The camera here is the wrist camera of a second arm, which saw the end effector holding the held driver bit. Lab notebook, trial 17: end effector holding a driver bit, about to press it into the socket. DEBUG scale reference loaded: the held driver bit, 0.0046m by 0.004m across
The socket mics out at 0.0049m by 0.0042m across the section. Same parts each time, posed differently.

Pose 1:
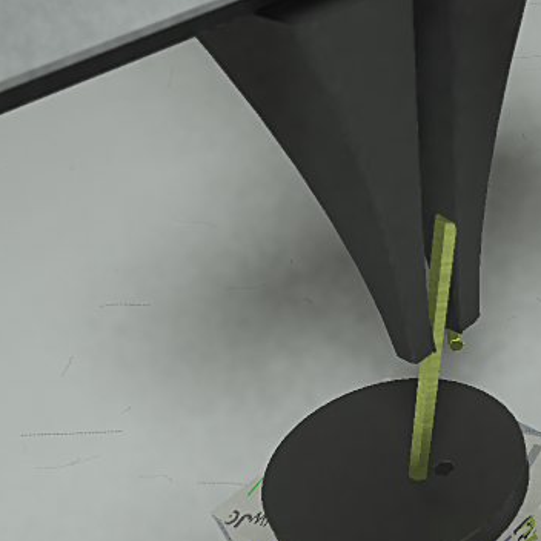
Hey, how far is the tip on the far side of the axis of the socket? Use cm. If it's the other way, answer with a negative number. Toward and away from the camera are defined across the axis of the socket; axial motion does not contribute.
-0.4

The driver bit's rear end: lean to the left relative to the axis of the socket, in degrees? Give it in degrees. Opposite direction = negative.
-18
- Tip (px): (417, 475)
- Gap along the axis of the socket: 0.3 cm

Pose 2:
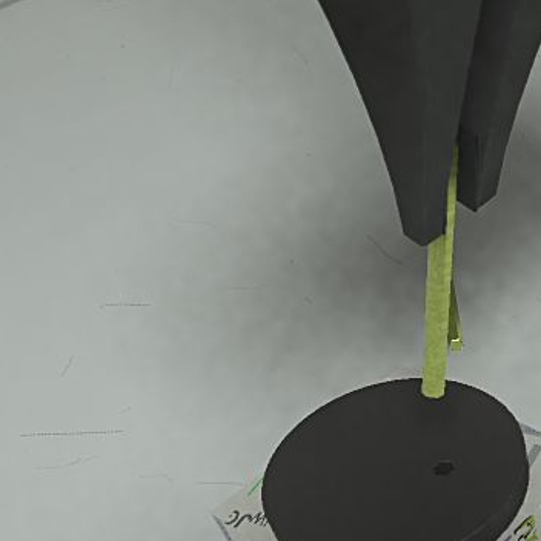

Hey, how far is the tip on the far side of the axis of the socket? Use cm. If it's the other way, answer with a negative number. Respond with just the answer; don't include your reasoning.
-0.7

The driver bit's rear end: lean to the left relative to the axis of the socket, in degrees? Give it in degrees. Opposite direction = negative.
-16
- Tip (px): (433, 394)
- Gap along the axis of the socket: 2.7 cm
